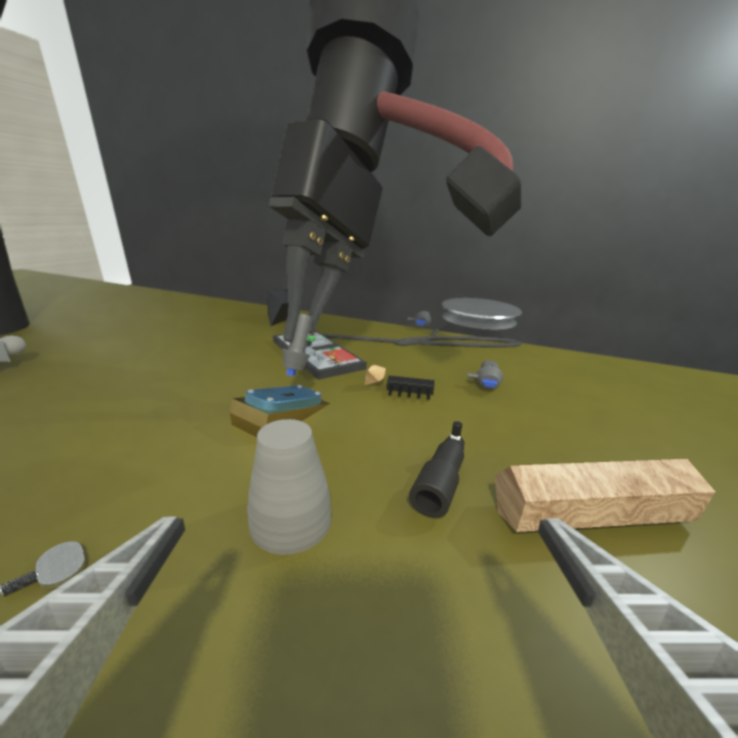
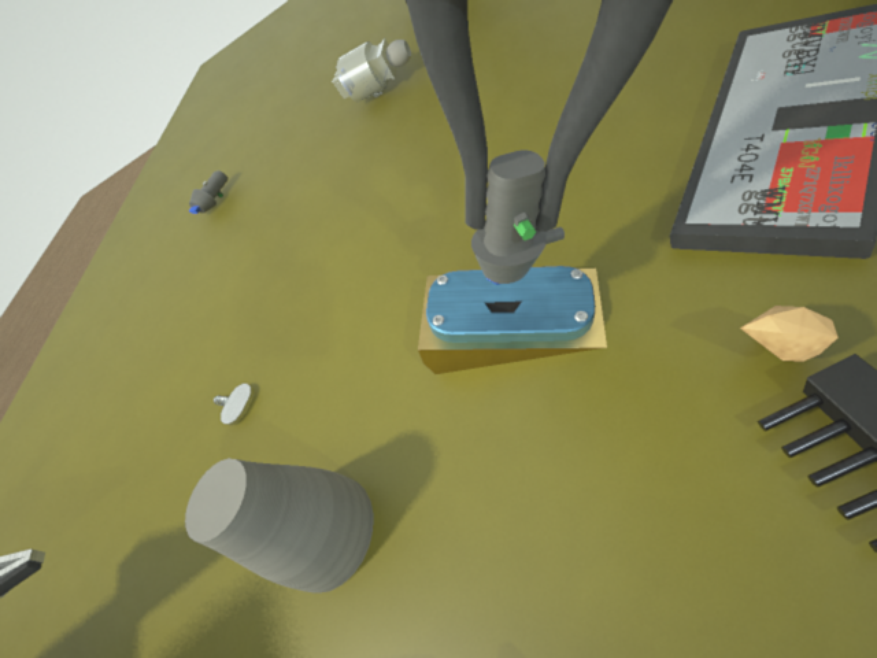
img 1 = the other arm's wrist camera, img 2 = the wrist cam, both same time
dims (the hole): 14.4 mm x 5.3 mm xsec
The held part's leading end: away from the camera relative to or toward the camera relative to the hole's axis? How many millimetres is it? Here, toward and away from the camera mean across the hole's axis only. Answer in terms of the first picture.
away, 2.1 mm
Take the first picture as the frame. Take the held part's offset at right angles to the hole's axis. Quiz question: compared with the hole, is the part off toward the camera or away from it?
Away from it
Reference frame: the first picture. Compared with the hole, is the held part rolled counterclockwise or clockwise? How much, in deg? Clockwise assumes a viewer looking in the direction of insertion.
counterclockwise, 25°
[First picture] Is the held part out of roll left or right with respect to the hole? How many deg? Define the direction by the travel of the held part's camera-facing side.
right, 25°
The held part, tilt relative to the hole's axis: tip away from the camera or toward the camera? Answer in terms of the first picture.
toward
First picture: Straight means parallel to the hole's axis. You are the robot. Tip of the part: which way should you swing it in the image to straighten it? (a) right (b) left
a
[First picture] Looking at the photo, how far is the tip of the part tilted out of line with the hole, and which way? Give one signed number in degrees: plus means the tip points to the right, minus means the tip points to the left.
-3°
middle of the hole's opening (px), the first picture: [288, 394]
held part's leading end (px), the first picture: [291, 374]
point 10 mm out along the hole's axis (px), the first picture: [290, 381]
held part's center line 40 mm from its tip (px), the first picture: [303, 321]
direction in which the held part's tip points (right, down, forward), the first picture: [-0.24, 0.97, 0.07]
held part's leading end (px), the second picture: [504, 278]
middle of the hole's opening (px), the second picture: [502, 307]
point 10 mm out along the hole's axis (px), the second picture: [501, 290]
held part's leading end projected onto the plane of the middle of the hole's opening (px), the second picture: [506, 303]
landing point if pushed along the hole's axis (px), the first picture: [288, 393]
